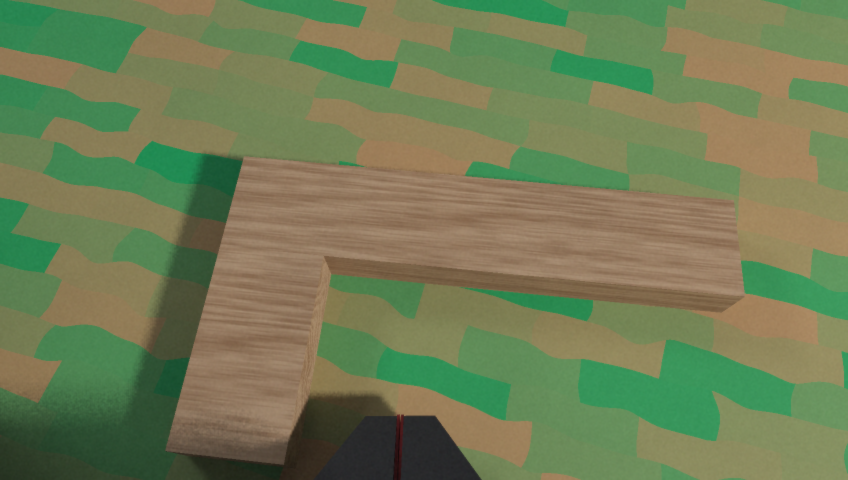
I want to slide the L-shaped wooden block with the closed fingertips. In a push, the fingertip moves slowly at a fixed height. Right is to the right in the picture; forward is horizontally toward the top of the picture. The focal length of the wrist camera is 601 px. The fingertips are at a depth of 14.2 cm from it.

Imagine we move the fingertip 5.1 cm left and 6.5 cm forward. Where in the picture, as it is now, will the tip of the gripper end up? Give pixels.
[223, 192]

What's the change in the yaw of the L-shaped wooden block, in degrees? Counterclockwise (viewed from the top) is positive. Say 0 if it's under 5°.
-42

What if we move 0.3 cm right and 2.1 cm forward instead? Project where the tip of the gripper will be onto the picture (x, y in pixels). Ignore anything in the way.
[413, 346]

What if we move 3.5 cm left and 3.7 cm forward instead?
[267, 287]

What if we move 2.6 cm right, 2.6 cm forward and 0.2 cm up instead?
[508, 324]

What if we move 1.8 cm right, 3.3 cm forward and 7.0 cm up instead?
[505, 157]
